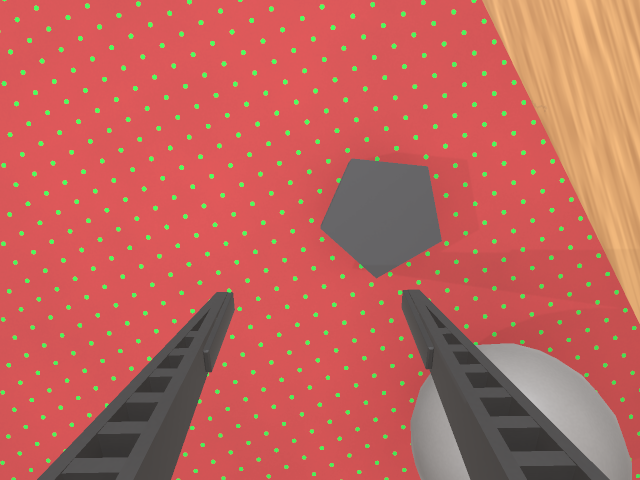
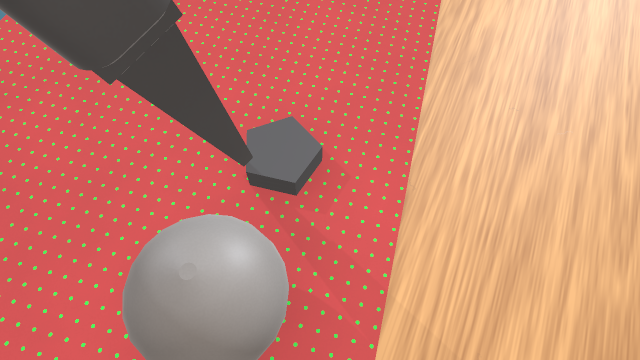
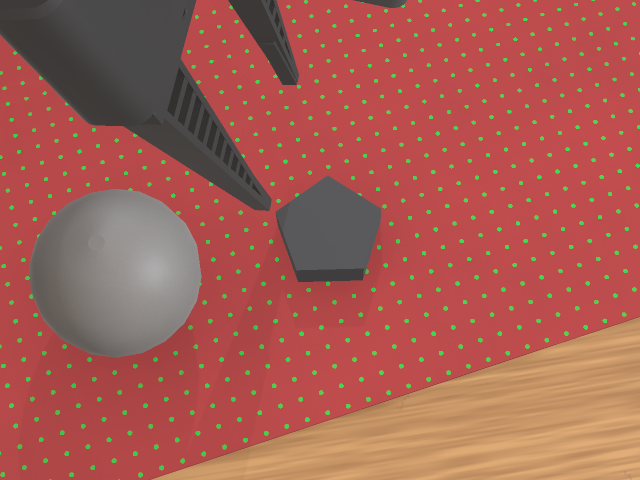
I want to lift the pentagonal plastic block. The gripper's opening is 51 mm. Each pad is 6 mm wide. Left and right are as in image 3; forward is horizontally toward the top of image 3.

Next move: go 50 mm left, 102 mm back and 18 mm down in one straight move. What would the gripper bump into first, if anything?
The ball
